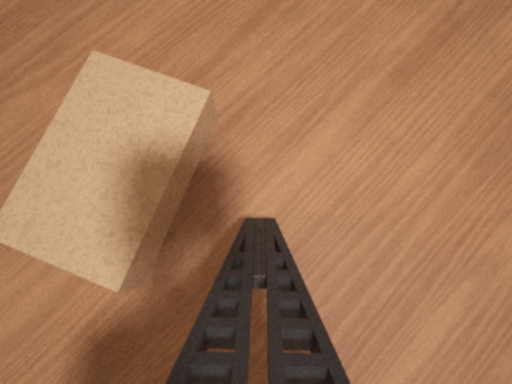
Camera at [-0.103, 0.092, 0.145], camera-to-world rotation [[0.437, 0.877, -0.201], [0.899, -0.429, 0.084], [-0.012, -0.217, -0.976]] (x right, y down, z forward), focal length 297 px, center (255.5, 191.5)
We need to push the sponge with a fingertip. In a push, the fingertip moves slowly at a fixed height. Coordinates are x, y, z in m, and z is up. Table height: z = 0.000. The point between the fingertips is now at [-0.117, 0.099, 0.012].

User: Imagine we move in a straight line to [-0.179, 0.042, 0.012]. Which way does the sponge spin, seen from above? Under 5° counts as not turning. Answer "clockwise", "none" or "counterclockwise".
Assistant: none
